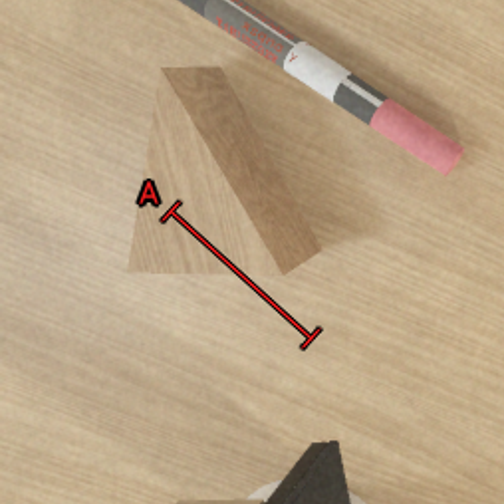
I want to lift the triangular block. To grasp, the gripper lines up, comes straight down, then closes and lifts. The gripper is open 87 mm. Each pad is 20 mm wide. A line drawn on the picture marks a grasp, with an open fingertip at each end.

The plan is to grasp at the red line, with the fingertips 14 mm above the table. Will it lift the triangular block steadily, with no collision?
No.
